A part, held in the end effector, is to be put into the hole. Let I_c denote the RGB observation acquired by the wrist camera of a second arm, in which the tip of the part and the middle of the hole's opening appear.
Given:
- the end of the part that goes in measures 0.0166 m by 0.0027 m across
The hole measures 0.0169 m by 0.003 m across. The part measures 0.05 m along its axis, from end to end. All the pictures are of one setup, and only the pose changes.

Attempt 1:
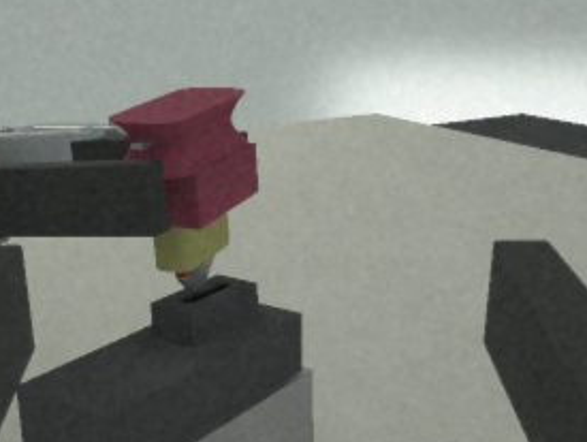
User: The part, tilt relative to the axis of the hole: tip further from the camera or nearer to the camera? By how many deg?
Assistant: further, 3°
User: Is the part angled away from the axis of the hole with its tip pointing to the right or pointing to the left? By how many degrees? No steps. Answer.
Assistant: right, 2°
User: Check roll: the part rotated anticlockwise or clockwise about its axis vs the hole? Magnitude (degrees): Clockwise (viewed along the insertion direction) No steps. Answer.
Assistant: anticlockwise, 11°
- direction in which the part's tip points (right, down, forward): [0.05, 0.93, 0.37]
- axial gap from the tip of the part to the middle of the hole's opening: 1.3 mm

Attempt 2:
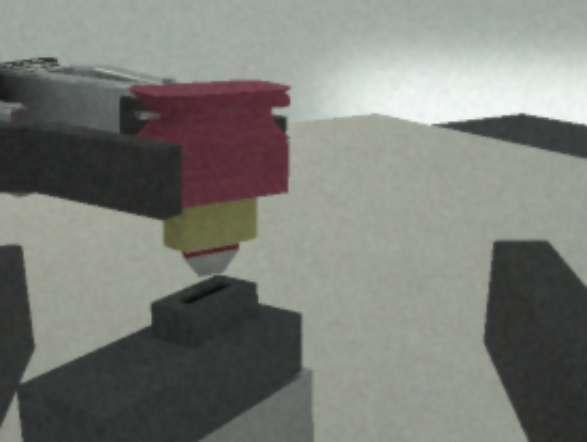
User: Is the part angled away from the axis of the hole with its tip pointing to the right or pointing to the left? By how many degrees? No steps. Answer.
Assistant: left, 3°
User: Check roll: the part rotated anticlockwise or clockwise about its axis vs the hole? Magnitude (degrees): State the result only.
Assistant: clockwise, 18°
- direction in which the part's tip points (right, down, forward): [-0.03, 0.95, 0.31]
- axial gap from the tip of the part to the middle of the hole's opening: 4.5 mm

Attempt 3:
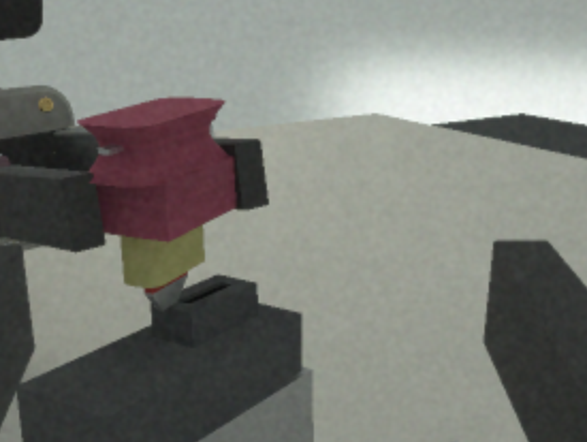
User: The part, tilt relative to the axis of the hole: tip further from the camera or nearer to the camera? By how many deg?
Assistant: further, 1°
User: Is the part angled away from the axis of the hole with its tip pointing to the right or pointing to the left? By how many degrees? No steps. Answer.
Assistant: 0°
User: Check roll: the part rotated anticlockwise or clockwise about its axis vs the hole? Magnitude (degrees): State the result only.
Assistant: anticlockwise, 9°
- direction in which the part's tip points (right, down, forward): [0.02, 0.95, 0.32]
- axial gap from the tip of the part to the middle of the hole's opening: 1.1 mm

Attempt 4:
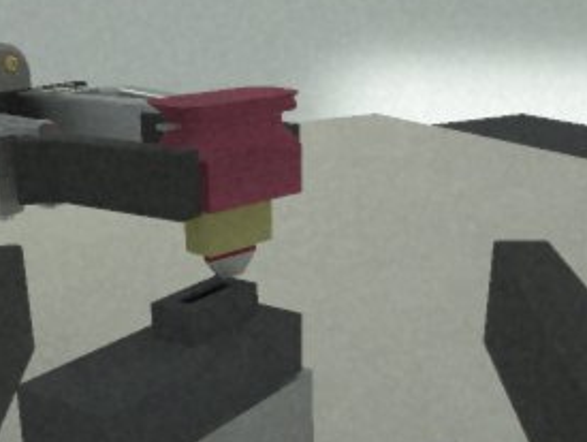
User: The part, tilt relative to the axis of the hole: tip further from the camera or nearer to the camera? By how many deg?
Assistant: 0°
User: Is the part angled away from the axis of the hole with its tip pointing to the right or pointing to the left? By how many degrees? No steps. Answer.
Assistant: 0°
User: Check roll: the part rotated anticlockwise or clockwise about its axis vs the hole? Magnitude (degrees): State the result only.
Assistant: clockwise, 12°
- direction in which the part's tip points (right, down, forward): [0.01, 0.95, 0.31]
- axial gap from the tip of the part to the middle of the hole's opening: 1.3 mm

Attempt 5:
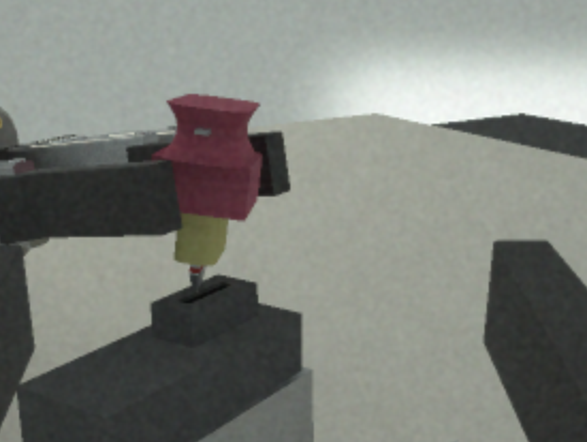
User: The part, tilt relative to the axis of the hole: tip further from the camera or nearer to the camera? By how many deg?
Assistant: nearer, 3°
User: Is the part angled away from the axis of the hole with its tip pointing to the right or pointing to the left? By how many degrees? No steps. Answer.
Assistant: left, 8°
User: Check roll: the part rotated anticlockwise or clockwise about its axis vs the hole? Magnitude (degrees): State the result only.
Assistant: anticlockwise, 31°
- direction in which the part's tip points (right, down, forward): [-0.13, 0.96, 0.24]
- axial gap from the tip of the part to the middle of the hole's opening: 0.8 mm

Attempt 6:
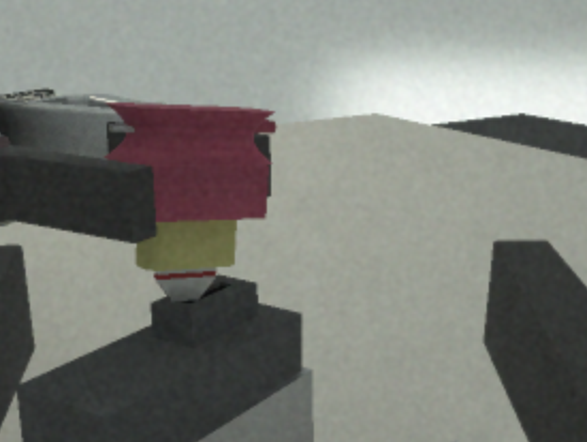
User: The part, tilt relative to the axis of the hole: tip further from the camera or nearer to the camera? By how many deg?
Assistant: nearer, 6°
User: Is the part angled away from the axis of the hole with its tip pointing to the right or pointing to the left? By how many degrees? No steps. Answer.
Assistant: left, 5°
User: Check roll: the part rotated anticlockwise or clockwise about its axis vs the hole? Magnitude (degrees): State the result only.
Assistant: clockwise, 24°
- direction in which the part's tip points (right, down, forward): [-0.06, 0.98, 0.21]
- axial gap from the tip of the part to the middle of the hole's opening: 0.6 mm
